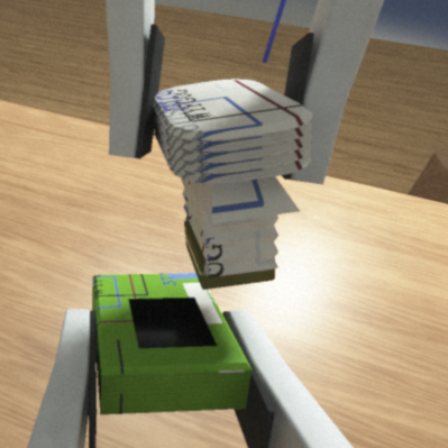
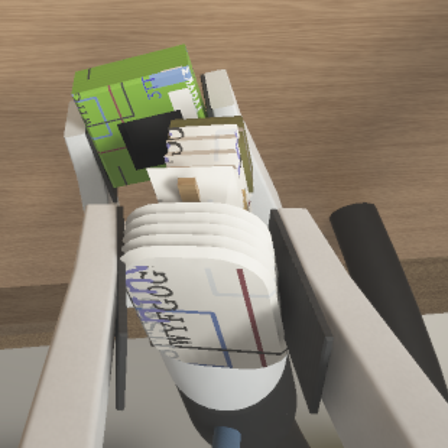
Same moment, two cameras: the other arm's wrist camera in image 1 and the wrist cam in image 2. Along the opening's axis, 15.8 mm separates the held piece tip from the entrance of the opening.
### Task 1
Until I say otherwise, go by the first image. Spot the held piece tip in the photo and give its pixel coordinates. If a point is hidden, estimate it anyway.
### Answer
x=227, y=264
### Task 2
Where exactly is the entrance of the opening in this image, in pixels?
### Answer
x=169, y=320
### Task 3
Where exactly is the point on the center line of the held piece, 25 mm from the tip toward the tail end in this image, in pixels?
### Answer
x=224, y=201
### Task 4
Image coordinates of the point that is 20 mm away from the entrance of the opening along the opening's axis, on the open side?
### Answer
x=173, y=268
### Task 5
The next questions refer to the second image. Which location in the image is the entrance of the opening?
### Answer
x=157, y=141
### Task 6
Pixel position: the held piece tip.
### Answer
x=212, y=141
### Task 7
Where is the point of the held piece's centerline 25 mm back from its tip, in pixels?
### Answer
x=209, y=203
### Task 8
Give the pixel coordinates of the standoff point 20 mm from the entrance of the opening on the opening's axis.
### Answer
x=159, y=180
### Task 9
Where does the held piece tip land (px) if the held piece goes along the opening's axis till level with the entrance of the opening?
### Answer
x=206, y=111
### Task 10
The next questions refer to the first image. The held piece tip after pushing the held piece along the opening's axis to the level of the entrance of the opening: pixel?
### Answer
x=222, y=303
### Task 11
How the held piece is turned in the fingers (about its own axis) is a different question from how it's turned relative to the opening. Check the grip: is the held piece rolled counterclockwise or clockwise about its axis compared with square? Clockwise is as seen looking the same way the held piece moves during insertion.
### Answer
counterclockwise
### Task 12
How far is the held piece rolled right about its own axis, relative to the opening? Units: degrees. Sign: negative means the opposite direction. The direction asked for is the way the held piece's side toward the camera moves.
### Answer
-3
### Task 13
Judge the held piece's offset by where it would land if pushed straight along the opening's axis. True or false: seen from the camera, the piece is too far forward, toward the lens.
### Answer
False
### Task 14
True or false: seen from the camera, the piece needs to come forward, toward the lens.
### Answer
True
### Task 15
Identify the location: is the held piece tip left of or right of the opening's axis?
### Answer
right
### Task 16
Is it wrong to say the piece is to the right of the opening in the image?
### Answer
No
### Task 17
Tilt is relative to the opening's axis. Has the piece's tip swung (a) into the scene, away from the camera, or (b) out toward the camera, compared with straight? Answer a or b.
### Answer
a
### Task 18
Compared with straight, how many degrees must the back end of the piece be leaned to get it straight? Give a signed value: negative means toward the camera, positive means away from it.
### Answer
+7°
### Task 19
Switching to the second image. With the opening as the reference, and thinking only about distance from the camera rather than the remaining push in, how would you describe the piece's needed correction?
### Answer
Further from the camera
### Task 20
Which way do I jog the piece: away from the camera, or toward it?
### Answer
away
